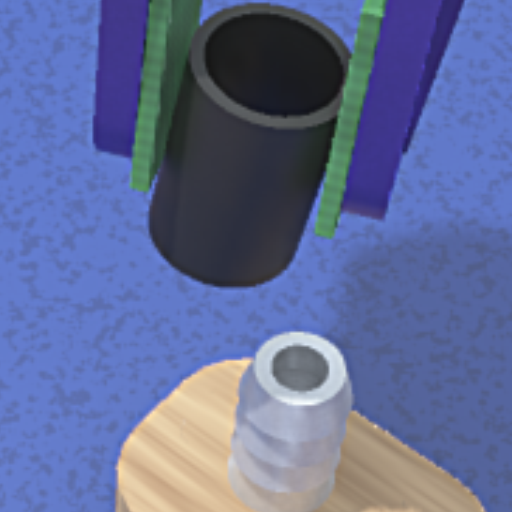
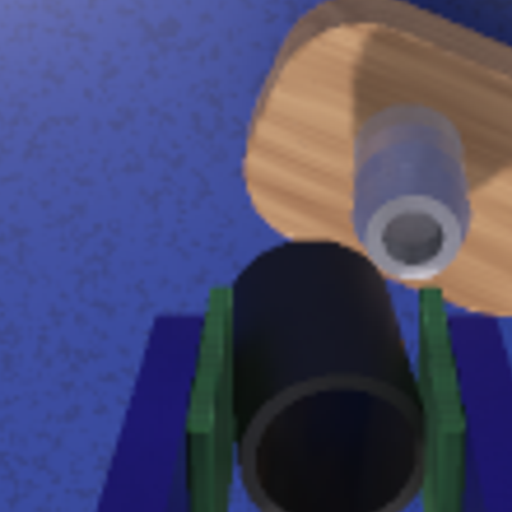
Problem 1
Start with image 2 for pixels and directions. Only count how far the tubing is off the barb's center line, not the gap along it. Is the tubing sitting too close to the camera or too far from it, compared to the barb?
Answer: Too close
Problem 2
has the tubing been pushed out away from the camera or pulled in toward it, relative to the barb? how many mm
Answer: pulled in toward the camera, 1.9 mm
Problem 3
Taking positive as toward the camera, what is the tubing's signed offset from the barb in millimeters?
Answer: +1.9 mm
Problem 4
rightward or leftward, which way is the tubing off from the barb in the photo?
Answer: leftward
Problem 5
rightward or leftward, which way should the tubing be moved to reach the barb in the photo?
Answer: rightward
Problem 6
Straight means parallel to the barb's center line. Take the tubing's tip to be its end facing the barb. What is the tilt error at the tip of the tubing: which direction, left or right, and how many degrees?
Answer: Left, 7°
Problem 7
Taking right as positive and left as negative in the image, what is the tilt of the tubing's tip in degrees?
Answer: -7°
